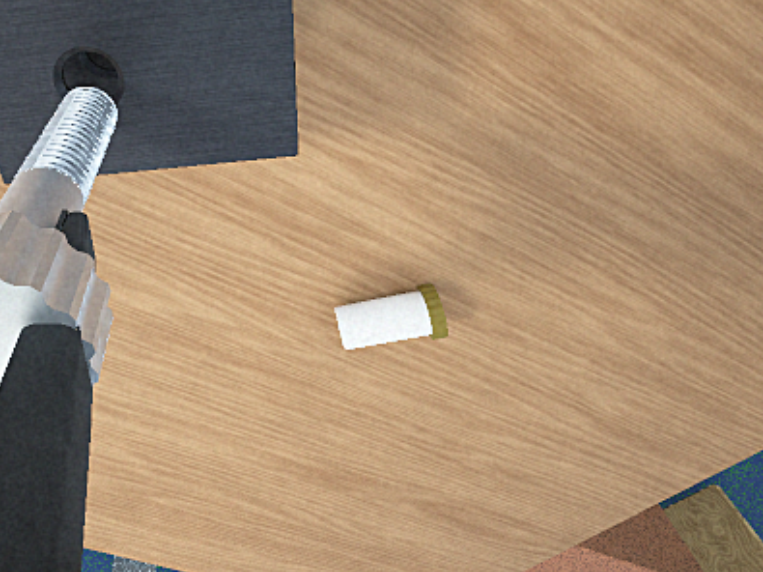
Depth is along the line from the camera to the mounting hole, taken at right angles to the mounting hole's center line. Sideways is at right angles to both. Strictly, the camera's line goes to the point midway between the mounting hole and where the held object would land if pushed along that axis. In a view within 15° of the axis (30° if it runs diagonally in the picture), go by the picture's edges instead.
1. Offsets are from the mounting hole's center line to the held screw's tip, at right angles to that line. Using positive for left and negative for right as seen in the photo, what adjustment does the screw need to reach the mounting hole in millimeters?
+4.3 mm
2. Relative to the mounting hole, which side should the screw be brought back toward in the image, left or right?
Left
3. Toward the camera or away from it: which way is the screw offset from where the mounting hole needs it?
Away
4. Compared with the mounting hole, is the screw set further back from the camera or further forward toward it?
Further back
